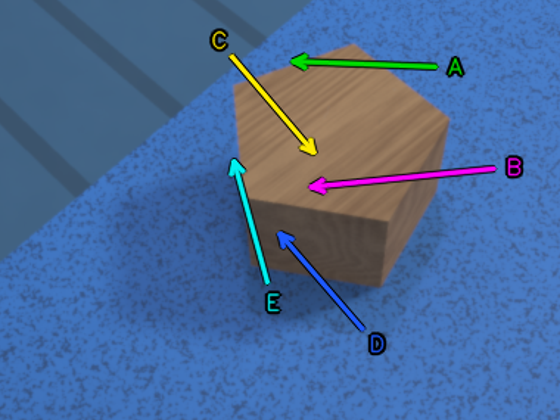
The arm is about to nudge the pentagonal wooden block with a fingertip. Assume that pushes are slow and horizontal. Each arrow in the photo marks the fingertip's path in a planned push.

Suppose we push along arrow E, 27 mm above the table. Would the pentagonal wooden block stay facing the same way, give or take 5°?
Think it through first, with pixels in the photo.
The push goes from (267, 282) to (234, 161).
In the photo, it goes mostly up.
The center of mass is at (332, 167). Projected to the push's height, it's at (333, 156).
The push's line passes left of the center of mass.
Pushing up, left of the center of mass, turns it clockwise.
Answer: No.
